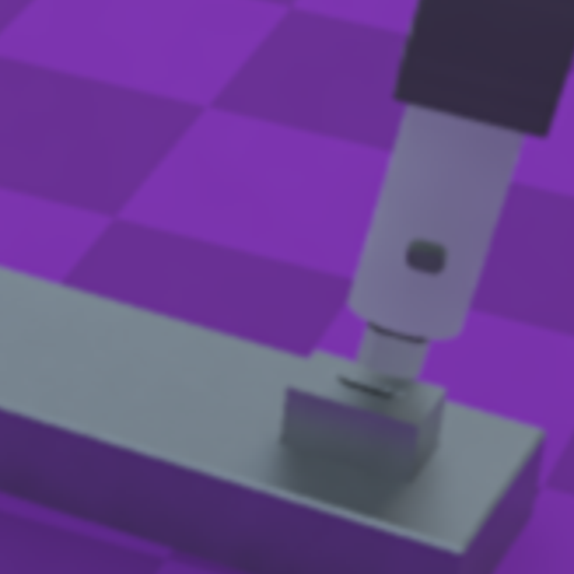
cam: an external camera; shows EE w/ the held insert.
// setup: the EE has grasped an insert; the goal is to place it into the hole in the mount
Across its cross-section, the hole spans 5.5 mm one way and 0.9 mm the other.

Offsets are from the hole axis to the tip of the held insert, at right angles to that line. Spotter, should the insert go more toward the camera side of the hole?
Yes
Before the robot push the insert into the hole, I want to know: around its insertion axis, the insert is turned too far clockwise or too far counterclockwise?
Too far counterclockwise
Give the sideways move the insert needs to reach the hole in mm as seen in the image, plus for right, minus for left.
-1.4 mm
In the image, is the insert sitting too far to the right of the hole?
Yes
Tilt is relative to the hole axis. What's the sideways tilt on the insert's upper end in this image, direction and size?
Right, 8°
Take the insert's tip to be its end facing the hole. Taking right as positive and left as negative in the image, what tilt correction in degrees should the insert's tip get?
8°
